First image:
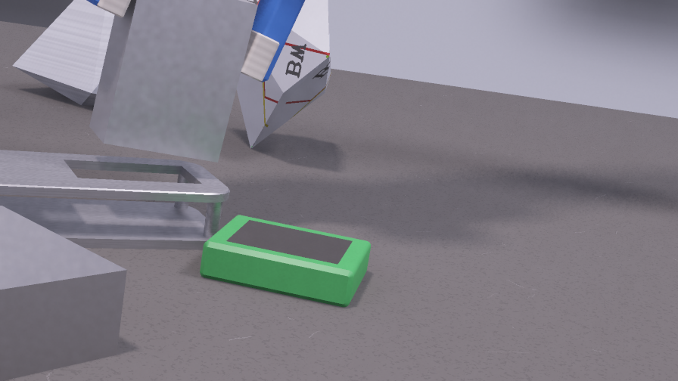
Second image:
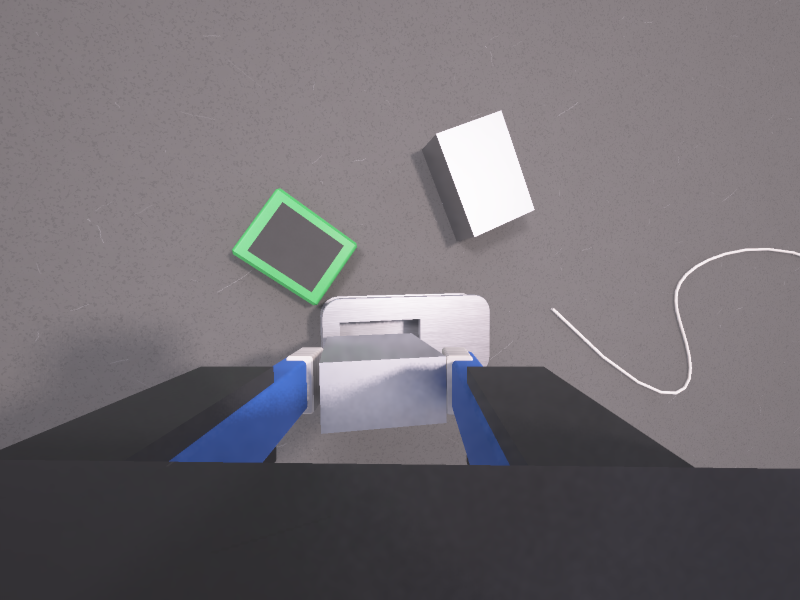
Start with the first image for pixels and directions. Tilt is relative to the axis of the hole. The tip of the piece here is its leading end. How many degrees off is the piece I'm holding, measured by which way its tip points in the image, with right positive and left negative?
-6°
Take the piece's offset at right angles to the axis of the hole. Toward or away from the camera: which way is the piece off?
Away from the camera
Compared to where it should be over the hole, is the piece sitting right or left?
right
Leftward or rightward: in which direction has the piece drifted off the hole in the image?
Rightward
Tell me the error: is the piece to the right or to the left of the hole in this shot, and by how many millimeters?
To the right, 6 millimeters
